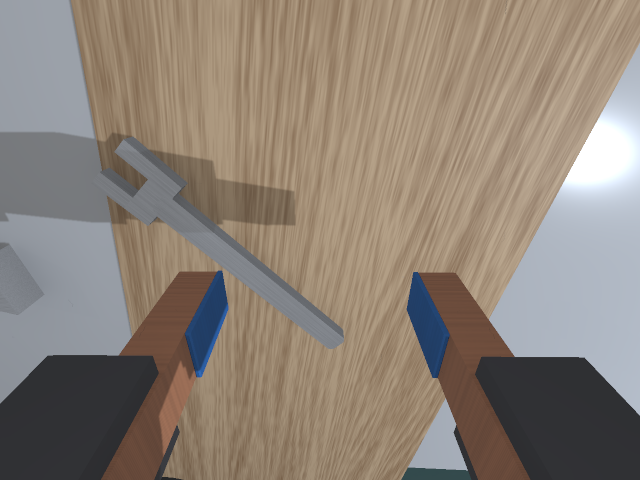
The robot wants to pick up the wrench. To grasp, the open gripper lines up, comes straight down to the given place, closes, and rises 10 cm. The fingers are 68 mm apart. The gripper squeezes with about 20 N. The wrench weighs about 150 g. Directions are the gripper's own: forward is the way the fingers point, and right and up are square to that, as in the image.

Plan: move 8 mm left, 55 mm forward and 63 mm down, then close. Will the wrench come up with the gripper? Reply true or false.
true
